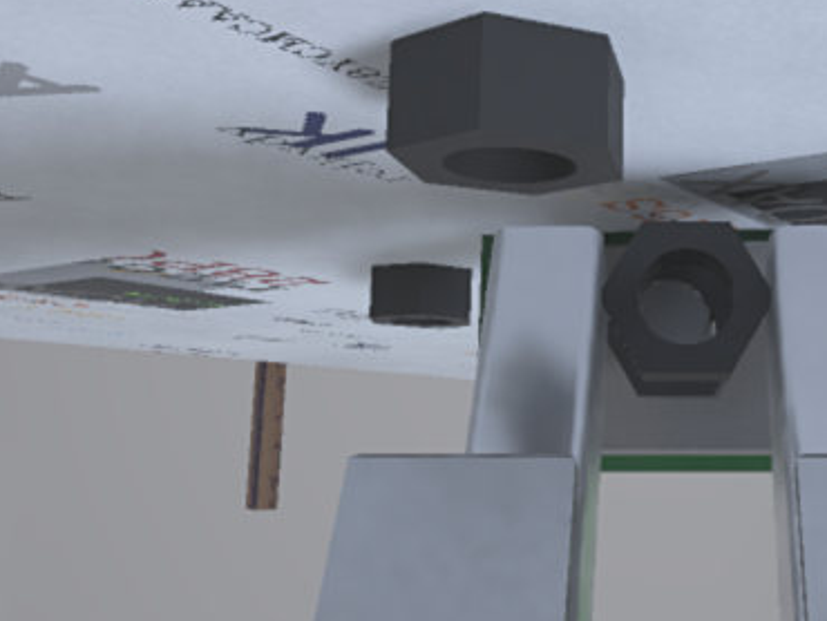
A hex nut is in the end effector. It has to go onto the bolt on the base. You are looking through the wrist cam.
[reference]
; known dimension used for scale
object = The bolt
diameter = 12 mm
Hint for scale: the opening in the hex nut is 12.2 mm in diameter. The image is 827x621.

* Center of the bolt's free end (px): (667, 321)
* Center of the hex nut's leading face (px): (686, 309)
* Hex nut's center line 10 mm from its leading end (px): (686, 295)
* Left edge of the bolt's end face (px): (625, 321)
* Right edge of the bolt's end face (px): (709, 320)
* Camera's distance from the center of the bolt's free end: 14.3 cm
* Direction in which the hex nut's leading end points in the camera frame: [0.00, 0.21, 0.98]
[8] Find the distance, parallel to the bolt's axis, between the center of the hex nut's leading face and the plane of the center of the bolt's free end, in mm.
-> Can't tell exactly from nearly end-on: probably 0 to 11 mm. A side view would help.
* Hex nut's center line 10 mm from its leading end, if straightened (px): (679, 298)
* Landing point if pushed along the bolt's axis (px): (687, 311)
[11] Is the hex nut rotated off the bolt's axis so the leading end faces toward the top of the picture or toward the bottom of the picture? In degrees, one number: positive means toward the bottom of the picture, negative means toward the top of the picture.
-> 1.9
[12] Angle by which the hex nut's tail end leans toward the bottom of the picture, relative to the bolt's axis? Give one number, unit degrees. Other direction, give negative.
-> -1.9
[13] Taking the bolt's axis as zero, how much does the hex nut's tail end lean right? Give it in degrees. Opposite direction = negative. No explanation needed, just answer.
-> 5.0
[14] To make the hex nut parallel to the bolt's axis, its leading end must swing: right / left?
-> Right
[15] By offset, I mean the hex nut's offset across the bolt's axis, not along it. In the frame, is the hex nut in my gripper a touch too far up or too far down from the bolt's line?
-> up
